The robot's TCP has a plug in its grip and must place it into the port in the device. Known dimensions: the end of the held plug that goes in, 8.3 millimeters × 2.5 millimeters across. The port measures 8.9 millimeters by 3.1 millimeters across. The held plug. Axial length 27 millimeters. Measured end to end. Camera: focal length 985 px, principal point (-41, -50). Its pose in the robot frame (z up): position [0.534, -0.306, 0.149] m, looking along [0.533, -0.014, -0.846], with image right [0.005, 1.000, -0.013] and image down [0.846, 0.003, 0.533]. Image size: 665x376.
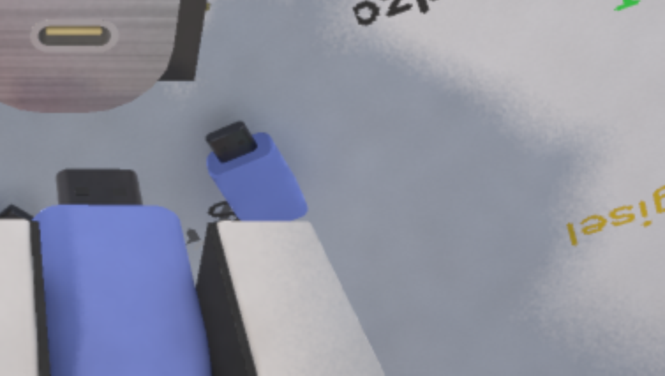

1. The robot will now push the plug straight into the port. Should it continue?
Yes. It's lined up and straight, so slide it straight in.
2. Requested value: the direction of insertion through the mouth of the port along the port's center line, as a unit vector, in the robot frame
[0.00, 0.00, -1.00]
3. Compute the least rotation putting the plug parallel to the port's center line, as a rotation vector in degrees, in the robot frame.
[0, 0, 0]
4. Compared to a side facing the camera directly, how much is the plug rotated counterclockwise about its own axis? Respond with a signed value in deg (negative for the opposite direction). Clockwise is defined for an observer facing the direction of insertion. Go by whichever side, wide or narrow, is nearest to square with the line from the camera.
-10
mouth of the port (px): (74, 35)
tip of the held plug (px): (96, 176)
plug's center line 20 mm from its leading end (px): (121, 349)
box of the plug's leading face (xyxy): [55, 166, 137, 185]
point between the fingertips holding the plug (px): (112, 309)
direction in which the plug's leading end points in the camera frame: [0.01, -0.54, 0.84]
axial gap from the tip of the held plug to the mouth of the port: 23.5 mm
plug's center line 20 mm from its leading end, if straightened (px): (121, 348)
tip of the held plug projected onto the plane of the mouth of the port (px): (76, 35)
